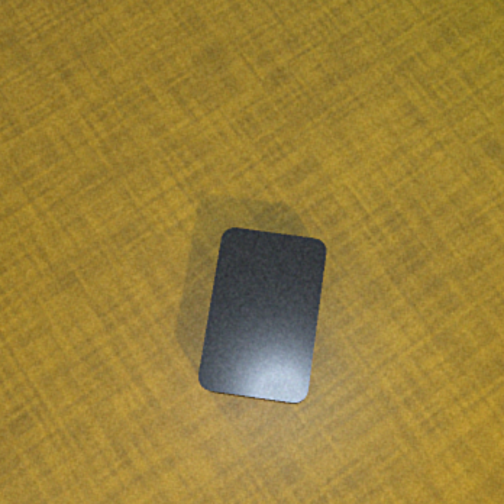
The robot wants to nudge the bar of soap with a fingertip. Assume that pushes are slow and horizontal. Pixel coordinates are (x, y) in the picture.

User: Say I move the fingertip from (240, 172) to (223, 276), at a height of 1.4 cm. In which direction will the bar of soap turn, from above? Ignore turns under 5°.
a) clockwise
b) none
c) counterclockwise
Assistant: c
